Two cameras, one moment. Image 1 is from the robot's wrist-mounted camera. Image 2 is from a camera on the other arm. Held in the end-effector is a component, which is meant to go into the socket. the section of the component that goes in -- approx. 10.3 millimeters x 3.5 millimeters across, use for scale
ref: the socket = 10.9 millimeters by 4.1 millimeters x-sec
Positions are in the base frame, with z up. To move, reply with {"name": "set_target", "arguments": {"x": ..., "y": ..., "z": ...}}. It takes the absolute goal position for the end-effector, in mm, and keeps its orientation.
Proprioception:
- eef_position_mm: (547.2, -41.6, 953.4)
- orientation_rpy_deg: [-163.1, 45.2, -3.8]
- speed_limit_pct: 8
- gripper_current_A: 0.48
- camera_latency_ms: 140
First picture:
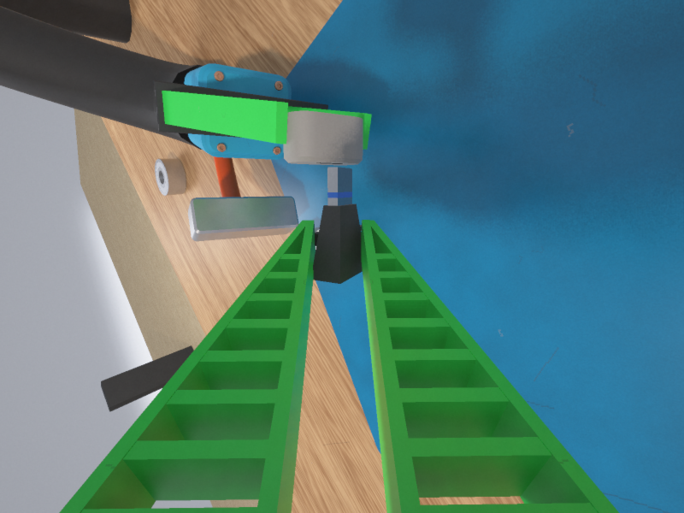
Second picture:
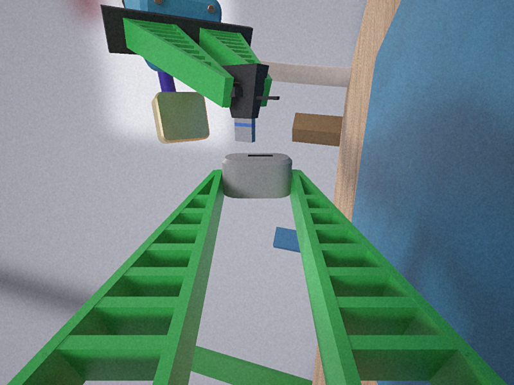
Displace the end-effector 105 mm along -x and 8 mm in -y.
{"name": "set_target", "arguments": {"x": 442.2, "y": -49.6, "z": 953.4}}
